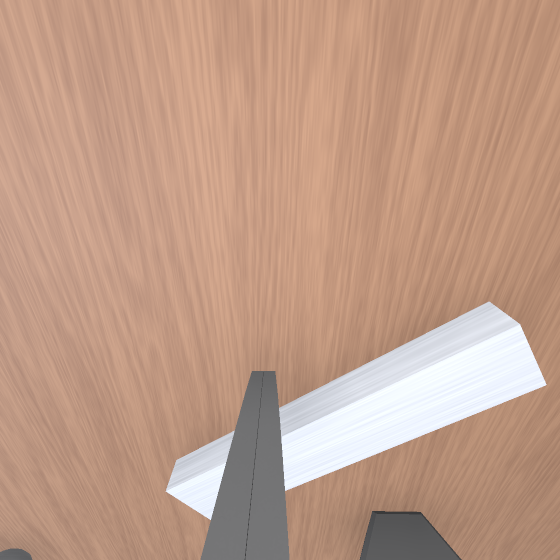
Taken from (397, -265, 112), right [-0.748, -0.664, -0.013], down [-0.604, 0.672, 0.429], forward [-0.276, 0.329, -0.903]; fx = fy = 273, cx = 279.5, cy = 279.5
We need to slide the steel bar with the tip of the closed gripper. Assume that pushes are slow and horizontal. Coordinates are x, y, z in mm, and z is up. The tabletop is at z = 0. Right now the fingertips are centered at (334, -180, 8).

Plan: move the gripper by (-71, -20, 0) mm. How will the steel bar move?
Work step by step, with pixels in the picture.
The push goes from (264, 380) to (384, 423).
In the picture, it goes mostly right.
The center of mass is at (326, 429).
The push's line passes above the center of mass.
Pushing right, above the center of mass, turns it clockwise.
Answer: It slides, and turns clockwise by about 20° (seen from above).
